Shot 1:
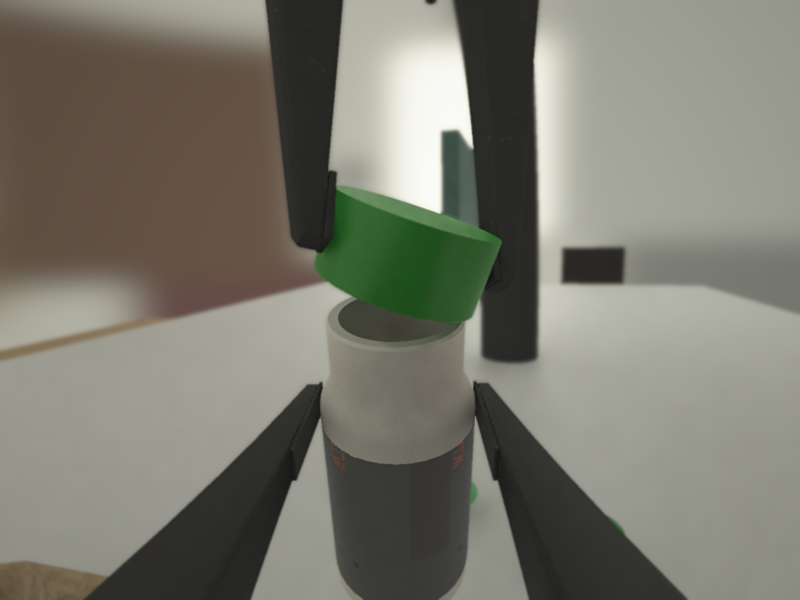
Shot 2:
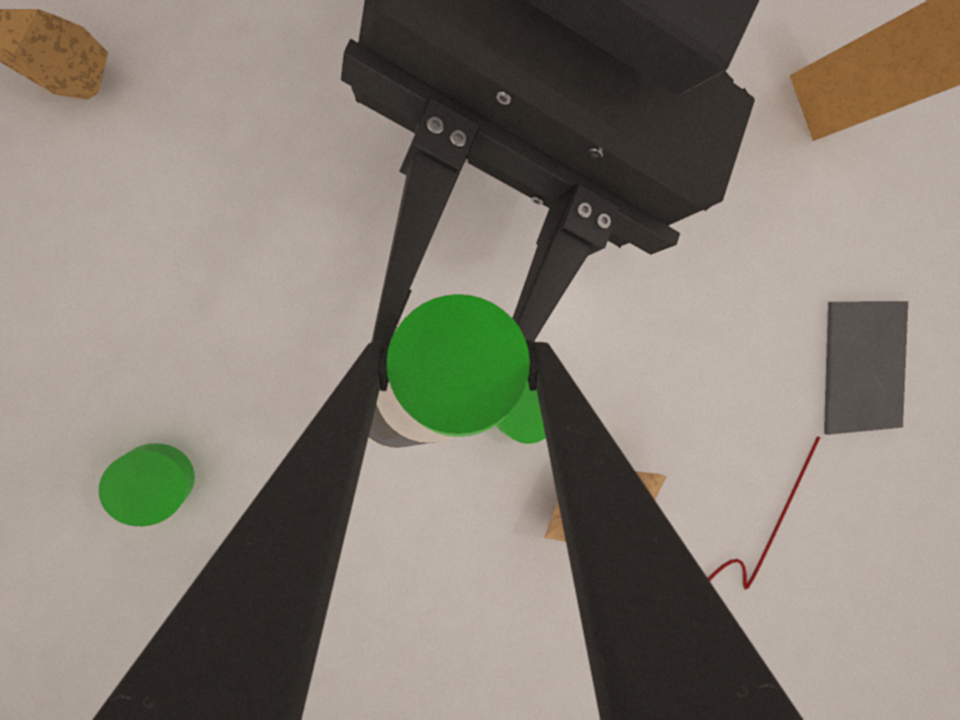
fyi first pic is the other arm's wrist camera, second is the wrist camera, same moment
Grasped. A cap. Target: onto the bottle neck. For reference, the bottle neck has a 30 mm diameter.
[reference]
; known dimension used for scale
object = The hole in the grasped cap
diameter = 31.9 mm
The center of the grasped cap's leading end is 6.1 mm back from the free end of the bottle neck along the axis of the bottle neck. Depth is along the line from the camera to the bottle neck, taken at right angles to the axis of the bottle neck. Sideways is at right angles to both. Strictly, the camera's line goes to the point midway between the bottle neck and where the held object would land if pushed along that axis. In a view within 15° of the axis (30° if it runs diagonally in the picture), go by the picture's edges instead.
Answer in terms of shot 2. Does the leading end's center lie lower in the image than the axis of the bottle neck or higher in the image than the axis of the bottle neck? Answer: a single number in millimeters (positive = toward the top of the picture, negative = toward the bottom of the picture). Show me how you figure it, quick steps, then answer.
Leading end at x=459, y=373, bottle neck at x=452, y=375
Gap along the axis ≈ 6.1 mm
Pushed straight on, it lands at x=452, y=376
Its miss has a component of 1.4 px toward the bottom of the picture
Scale that way ≈ 3.49 px/mm
Offset = 1.4 / 3.49 = 0.4 mm
Answer: -0.4

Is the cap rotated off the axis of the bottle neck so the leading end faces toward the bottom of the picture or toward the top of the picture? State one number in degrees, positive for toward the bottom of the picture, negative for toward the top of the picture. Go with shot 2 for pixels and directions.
9

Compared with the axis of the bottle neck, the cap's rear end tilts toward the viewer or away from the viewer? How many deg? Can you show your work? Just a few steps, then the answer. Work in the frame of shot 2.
Leading end at x=459, y=373
10 mm back along its center line: x=458, y=366
If it were straight, that would be at x=472, y=366
The difference has a component of 11.0 px toward the viewer
At about 3.59 px/mm, that's 11.0 / 3.59 = 3.1 mm
Its rear end leans asin(3.1 / 10) = 18° that way, so its leading end points away from the viewer
Answer: Toward, 18°
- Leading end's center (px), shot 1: x=394, y=286
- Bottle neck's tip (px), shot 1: x=395, y=314
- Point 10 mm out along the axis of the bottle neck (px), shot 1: x=394, y=270
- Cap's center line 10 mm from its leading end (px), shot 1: x=409, y=241
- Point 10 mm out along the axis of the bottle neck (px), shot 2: x=464, y=368
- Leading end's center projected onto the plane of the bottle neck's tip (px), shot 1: x=395, y=313

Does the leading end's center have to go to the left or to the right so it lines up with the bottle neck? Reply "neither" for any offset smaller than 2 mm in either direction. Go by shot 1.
neither

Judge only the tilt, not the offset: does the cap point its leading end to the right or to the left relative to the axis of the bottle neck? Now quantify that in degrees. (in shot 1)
Left, 19°
